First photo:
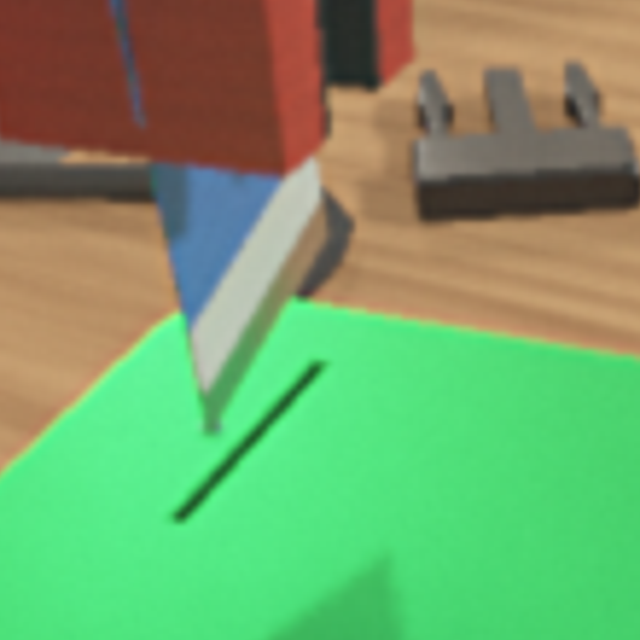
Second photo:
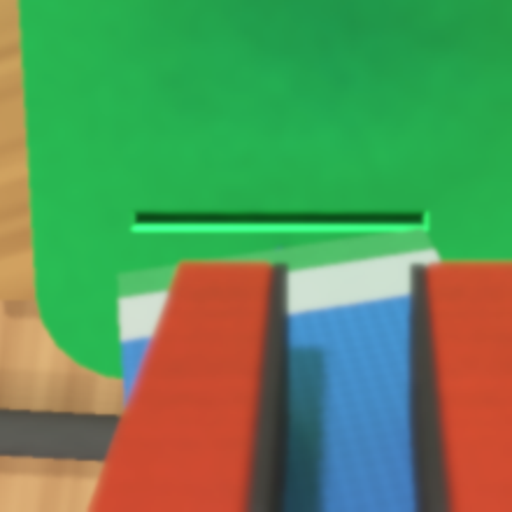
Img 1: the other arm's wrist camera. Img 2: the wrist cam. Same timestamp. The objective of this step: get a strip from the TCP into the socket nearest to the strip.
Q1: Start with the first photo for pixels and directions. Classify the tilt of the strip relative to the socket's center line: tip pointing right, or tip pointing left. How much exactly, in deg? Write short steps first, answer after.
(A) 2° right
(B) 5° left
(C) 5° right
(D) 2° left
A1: Tip at (270, 329)
10 mm back along its center line: (250, 229)
If it were straight, that would be at (261, 218)
The difference has a component of 11.9 px left
At about 12.72 px/mm, that's 11.9 / 12.72 = 0.9 mm
Its rear end leans asin(0.9 / 10) = 5° that way, so its tip points right
=> C
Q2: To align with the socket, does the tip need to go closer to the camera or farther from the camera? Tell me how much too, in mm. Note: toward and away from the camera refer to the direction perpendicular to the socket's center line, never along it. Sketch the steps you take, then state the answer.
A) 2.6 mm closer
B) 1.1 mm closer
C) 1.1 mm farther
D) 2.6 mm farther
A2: The first photo: tip at (270, 329), socket at (252, 436)
The second photo: tip at (273, 253), socket at (279, 220)
Let g be the gap along the axis, d the offset away from the first photo's camera, and s the offset to the right in the first photo
s ≈ 2.1 mm
In the first photo it looks 8.5 mm out along the axis: 0.86 g + 0.51 d = 8.5
In the second photo it looks -0.3 mm across the axis (right is positive): -0.83 d - 0.56 s = -0.3
Solving: g = 10.5 mm, d = -1.1 mm
=> C
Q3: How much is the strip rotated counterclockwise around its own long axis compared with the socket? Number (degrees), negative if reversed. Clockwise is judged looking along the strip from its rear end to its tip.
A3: 4
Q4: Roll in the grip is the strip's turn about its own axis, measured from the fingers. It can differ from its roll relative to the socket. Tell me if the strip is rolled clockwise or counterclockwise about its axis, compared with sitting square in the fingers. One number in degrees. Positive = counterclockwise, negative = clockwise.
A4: 4
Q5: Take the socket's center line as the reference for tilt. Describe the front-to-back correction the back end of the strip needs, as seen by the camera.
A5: Leaning away from the camera
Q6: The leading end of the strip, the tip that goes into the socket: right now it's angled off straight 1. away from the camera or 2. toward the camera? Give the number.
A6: 1
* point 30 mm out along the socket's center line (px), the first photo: (225, 104)
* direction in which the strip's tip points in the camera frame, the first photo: [0.23, 0.82, 0.53]
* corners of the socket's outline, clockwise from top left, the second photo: (134, 214), (425, 214), (425, 227), (134, 227)
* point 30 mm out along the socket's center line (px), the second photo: (259, 416)
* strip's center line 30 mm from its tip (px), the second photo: (335, 480)
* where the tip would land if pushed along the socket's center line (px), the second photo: (279, 197)
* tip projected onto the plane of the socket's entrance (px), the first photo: (277, 441)
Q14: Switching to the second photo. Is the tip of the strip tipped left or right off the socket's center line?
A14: left
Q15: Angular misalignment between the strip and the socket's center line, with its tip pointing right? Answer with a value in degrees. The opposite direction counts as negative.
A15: -11
